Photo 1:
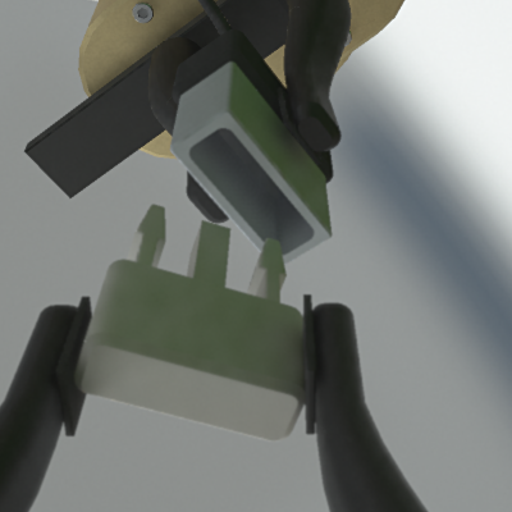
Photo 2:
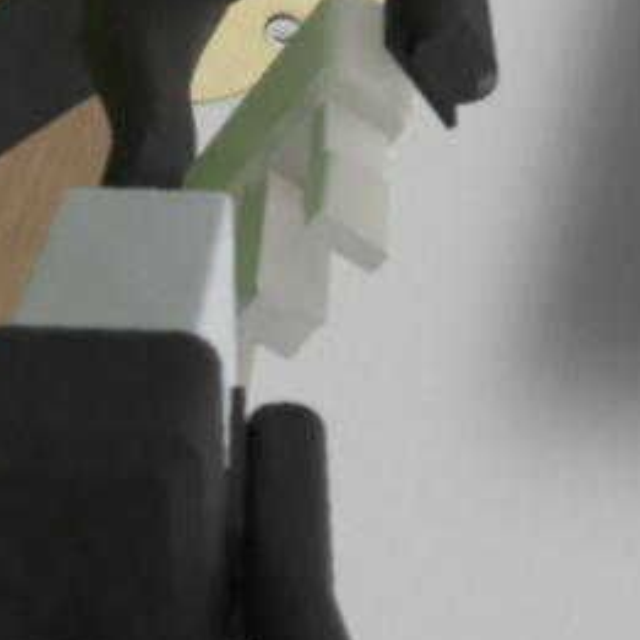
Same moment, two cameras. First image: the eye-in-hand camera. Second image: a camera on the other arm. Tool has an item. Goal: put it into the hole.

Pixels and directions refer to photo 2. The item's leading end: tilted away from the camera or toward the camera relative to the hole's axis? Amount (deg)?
Away, 2°
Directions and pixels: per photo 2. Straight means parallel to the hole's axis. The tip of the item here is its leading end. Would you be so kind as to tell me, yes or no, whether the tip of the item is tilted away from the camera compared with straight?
Yes
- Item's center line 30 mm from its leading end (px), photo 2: [293, 132]
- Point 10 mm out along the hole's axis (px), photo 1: [252, 230]
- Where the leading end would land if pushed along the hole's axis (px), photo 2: [269, 365]
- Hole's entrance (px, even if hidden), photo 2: [155, 360]
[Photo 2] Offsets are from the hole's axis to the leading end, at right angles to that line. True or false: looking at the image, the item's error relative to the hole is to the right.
True
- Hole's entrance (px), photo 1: [253, 194]
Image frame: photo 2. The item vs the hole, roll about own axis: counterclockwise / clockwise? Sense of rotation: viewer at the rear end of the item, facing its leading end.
Counterclockwise
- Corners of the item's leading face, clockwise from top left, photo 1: [151, 203], [280, 241], [267, 274], [140, 237]
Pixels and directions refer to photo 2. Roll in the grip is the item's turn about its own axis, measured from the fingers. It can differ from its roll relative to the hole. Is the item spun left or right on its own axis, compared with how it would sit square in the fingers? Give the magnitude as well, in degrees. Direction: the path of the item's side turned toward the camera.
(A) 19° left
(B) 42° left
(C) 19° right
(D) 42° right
A
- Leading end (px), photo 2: [274, 327]
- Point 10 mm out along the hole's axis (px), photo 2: [174, 287]
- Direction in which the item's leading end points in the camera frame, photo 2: [-0.05, 0.50, -0.86]
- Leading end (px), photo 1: [210, 239]
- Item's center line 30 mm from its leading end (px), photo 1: [193, 368]
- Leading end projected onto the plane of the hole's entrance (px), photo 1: [212, 221]
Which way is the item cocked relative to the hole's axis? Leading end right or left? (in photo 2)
Right
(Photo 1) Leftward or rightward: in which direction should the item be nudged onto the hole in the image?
Rightward
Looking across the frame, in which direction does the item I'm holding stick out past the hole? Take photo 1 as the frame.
To the left.
